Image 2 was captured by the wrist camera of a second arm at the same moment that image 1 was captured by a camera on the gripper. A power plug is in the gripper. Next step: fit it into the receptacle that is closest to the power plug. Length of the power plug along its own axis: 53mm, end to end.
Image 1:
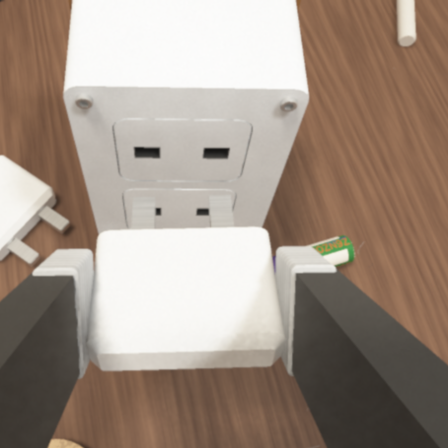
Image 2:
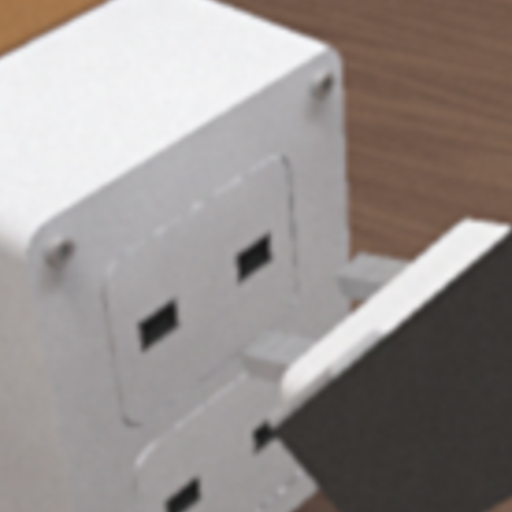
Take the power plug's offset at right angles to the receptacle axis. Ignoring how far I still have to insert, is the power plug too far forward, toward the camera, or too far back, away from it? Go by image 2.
It's too far forward.

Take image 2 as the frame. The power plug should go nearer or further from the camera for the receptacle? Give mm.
Further, 4.7 mm.

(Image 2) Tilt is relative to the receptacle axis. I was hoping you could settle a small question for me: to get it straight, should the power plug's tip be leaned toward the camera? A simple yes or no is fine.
Yes

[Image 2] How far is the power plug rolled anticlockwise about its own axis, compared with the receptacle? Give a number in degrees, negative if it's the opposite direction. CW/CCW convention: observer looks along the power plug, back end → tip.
2

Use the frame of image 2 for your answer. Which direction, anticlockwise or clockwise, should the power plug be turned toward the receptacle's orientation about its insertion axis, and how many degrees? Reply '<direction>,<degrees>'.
clockwise,2

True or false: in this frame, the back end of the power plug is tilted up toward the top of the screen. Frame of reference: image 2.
True

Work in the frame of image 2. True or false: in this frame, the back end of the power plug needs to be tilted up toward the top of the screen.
False
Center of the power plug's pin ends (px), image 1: (182, 199)
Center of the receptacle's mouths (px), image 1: (181, 153)
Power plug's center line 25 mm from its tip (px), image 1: (183, 266)
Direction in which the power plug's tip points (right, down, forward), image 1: [-0.03, -0.78, 0.63]
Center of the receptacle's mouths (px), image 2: (207, 290)
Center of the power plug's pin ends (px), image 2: (302, 312)
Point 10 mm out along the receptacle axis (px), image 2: (254, 314)
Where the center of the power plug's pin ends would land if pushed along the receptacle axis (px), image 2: (202, 261)
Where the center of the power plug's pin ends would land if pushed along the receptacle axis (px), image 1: (181, 141)
